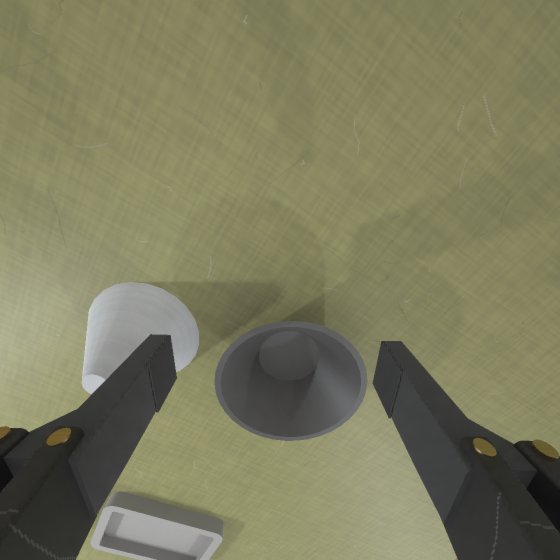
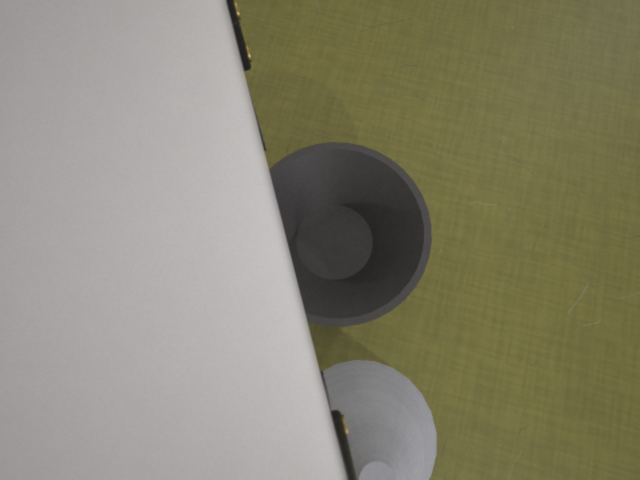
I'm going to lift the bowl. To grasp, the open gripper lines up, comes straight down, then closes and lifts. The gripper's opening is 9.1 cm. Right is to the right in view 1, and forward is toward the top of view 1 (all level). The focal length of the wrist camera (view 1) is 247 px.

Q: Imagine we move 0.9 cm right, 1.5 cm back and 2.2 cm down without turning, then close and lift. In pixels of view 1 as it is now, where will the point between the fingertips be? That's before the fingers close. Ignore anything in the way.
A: (292, 355)

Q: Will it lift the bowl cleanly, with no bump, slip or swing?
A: Yes
